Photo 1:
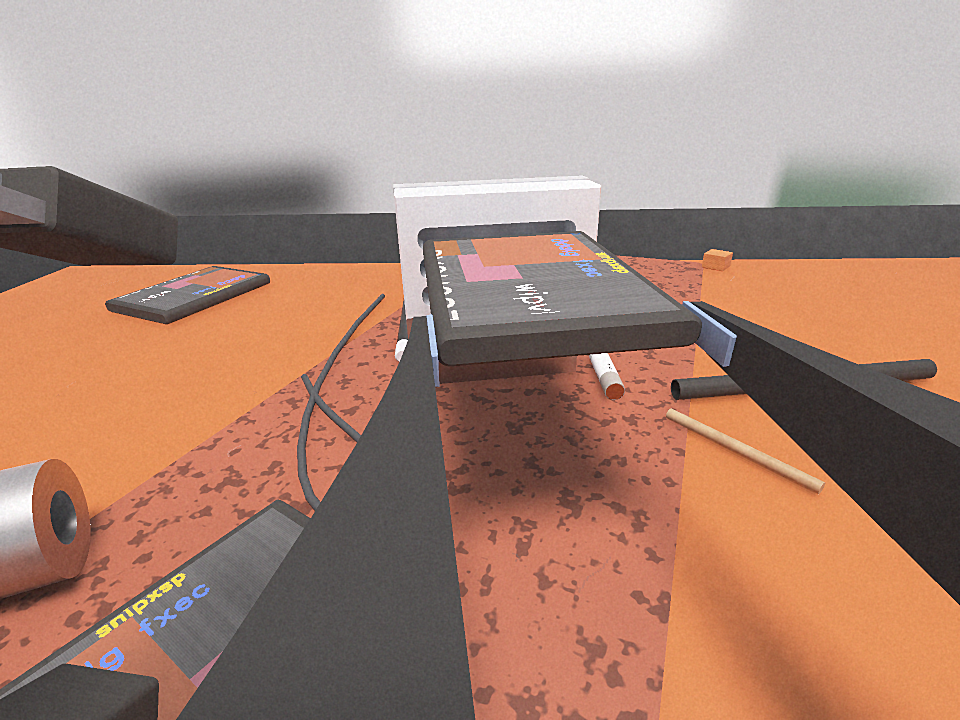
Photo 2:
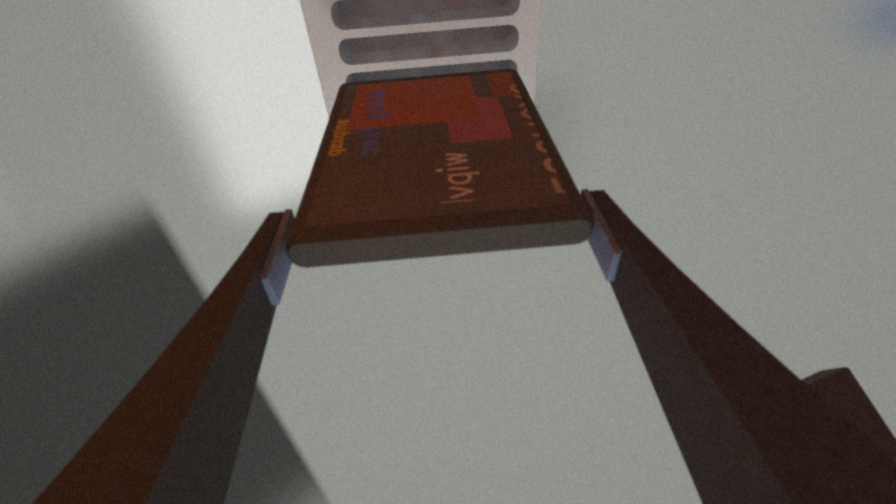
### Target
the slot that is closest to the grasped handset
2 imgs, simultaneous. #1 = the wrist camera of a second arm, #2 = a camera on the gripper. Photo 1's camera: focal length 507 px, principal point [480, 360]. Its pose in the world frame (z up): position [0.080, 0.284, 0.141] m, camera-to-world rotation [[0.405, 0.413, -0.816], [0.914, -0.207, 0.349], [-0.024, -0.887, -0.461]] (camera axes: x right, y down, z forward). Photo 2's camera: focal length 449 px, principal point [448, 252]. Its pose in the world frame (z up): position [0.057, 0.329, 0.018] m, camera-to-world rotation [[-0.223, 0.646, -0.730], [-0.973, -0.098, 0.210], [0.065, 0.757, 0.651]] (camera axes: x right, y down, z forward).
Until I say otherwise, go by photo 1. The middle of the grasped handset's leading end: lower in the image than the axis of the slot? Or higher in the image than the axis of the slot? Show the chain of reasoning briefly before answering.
Leading end at [505, 245], slot at [498, 235]
Gap along the axis ≈ 12.4 mm
Pushed straight in, it lands at [500, 238]
Its miss has a component of 3.1 px toward the bottom of the picture
Scale that way ≈ 2.2 px/mm
Offset = 3.1 / 2.2 = 1.4 mm
So: Lower
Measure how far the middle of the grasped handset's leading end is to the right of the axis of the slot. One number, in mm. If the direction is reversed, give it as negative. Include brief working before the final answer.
Leading end at [505, 245], slot at [498, 235]
Gap along the axis ≈ 12.4 mm
Pushed straight in, it lands at [500, 238]
Its miss has a component of 2.9 px to the right
Scale that way ≈ 2.17 px/mm
Offset = 2.9 / 2.17 = 1.3 mm
So: 1.3
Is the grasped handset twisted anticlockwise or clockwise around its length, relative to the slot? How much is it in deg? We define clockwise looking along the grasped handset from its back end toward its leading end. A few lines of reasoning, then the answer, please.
Across its leading end, its midline runs from [426, 250] to [582, 240]
Matched to the slot, that would run from [426, 250] to [582, 240]
So it's rolled about 0°
So: 0 degrees
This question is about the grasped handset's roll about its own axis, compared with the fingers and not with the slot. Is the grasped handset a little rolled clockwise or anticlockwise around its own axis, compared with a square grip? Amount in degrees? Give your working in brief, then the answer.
Across its leading end, its midline runs from [426, 250] to [582, 240]
Square in the fingers, that would run from [425, 248] to [582, 242]
So it's rolled about 1° anticlockwise
So: Anticlockwise, 1 degree
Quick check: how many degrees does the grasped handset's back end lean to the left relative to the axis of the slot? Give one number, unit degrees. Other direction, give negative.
0
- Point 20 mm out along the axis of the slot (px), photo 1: [506, 246]
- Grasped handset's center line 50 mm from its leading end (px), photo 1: [531, 282]
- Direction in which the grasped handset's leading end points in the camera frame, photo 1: [-0.13, -0.45, 0.88]
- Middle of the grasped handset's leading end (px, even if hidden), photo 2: [429, 86]
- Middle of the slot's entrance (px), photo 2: [431, 78]
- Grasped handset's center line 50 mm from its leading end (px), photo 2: [433, 144]
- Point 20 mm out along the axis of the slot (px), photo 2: [433, 96]
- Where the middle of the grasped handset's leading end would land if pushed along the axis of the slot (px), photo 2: [428, 75]
